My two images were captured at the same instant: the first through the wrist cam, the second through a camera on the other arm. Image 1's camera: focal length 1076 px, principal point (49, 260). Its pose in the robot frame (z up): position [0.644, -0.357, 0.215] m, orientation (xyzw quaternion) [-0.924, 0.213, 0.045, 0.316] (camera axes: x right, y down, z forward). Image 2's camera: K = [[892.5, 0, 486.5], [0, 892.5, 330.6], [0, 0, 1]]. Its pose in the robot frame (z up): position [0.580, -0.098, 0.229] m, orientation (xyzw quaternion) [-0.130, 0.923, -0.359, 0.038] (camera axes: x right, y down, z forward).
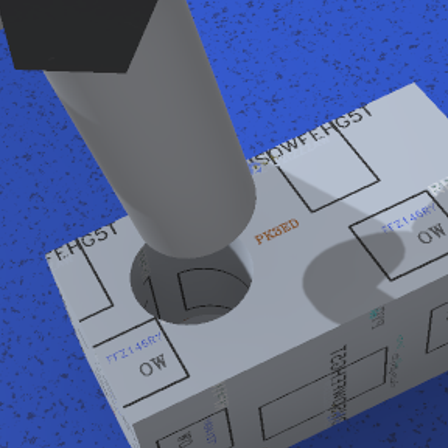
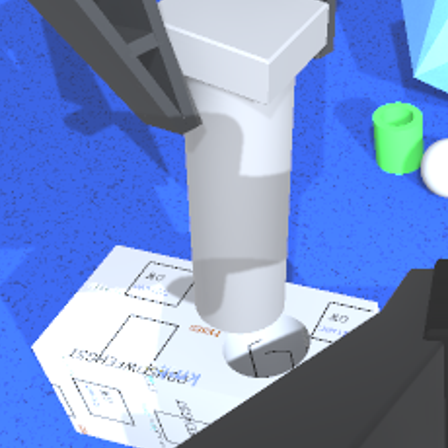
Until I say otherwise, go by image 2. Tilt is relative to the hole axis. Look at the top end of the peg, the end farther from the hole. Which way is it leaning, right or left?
Right
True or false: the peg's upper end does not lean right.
false
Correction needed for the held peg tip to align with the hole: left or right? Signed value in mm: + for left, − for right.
-4
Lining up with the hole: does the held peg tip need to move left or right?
right
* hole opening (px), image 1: (190, 272)
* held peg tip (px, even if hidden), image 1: (196, 208)
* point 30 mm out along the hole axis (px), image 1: (171, 176)
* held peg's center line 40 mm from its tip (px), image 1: (135, 81)
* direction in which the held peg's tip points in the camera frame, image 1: [0.35, 0.45, 0.82]
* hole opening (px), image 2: (266, 344)
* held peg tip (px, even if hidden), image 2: (240, 306)
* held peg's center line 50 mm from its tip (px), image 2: (239, 155)
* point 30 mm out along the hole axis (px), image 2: (248, 266)
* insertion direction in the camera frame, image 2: [-0.02, 0.67, 0.74]
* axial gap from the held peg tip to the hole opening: 16 mm
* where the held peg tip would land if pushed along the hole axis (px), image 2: (250, 346)
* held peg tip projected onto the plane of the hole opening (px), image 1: (205, 257)
